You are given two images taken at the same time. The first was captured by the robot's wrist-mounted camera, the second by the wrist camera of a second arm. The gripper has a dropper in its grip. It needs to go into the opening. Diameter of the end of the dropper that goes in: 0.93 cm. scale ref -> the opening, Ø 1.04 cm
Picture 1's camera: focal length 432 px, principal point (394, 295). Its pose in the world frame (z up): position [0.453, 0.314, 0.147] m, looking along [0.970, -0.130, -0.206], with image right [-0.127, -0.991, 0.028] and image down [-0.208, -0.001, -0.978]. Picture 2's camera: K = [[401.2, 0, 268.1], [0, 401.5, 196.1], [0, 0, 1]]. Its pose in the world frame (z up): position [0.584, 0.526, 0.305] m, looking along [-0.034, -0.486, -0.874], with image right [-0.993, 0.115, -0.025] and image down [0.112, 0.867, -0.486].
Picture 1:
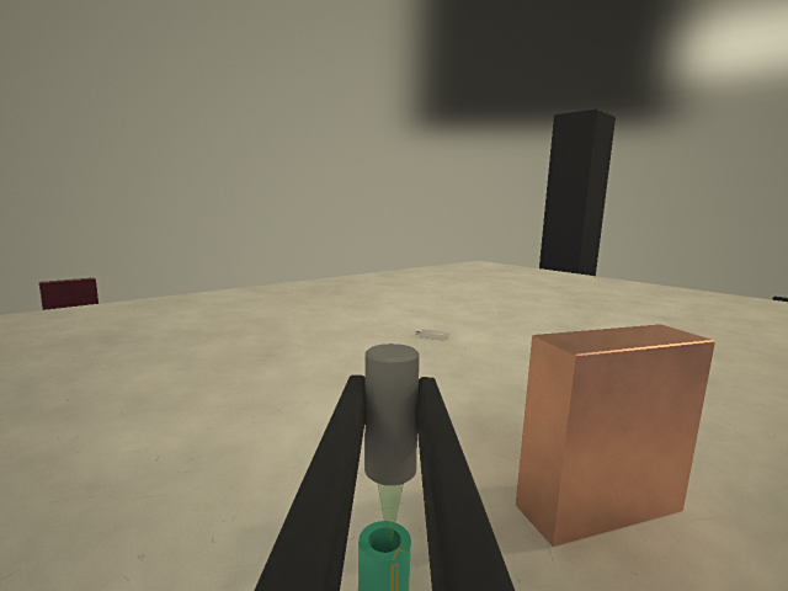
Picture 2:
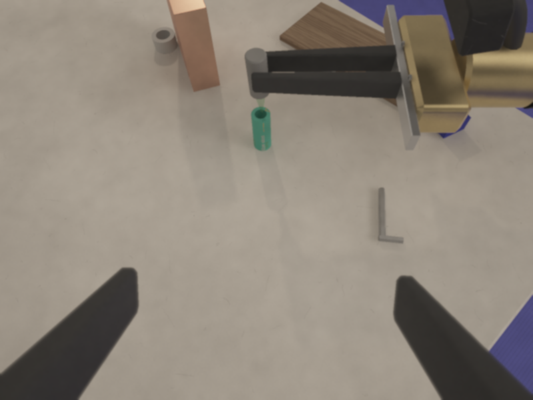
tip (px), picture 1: (389, 538)
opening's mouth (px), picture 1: (384, 539)
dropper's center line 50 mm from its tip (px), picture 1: (391, 388)
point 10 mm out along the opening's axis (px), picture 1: (385, 512)
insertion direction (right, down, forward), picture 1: [-0.03, 0.98, 0.21]
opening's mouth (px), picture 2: (260, 114)
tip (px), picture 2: (262, 111)
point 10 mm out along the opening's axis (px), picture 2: (260, 106)
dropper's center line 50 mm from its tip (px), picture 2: (256, 66)
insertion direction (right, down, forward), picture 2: [0.02, 0.49, 0.87]
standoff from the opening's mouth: 1 mm
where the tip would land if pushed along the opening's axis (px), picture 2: (262, 112)
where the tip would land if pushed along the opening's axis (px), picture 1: (389, 542)

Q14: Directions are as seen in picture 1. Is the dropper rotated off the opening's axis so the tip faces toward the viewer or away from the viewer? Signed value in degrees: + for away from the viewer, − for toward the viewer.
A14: -2

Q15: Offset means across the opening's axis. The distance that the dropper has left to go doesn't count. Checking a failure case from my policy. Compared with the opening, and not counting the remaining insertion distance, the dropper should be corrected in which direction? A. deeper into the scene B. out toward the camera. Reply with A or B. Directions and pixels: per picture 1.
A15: A

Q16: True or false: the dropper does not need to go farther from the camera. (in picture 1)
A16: False

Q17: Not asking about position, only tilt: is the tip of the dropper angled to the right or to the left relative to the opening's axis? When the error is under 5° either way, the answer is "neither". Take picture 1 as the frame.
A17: neither

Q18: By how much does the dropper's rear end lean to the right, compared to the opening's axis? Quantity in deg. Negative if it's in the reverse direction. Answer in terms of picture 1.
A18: -1

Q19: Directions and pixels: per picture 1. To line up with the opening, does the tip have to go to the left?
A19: yes

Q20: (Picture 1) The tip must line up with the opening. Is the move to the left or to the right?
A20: left
